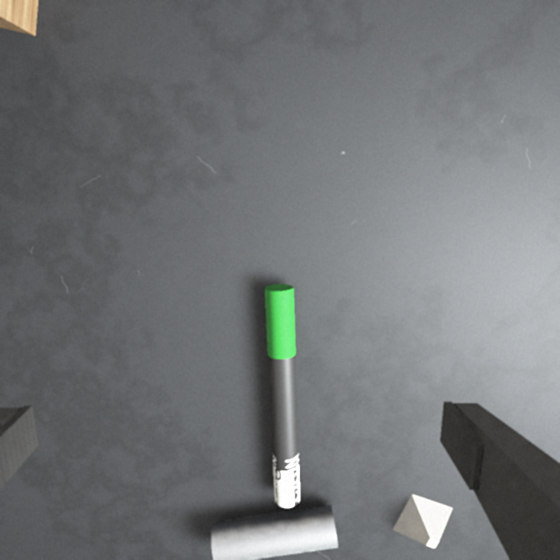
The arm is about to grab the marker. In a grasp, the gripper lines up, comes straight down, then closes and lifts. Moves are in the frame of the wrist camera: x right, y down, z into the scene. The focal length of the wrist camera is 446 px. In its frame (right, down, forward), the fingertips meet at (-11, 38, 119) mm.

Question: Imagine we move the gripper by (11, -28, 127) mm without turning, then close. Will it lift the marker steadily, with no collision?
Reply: No

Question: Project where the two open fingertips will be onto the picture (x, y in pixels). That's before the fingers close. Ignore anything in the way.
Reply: (182, 298) and (378, 297)
